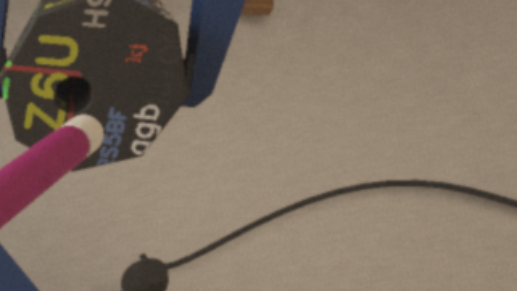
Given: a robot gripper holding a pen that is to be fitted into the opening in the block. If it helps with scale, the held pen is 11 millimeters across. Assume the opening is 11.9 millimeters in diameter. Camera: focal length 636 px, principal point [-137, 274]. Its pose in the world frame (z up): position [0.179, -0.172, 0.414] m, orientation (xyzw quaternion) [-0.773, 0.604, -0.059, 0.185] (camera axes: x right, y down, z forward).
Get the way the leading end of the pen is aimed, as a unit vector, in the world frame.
[0.76, -0.35, -0.55]
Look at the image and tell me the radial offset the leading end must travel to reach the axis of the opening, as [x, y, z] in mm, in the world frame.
[1.3, 4.3, 1.6]
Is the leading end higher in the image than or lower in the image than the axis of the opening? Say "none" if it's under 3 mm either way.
none
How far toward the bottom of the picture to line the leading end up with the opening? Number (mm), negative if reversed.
-2
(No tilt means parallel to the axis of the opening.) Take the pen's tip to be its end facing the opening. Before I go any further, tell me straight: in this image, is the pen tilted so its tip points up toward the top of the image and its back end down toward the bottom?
Yes
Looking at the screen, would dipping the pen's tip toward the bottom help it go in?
Yes
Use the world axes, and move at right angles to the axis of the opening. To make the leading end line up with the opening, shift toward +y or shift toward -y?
+y
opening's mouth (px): [73, 95]
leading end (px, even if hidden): [85, 133]
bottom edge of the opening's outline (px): [70, 113]
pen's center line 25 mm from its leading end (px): [48, 160]
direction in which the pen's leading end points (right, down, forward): [0.61, -0.43, 0.67]
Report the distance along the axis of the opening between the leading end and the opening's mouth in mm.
Unclear from nearly end-on: roughly 14 to 38 mm. A side view would help.
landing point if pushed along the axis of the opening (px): [85, 103]
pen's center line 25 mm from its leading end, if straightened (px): [85, 163]
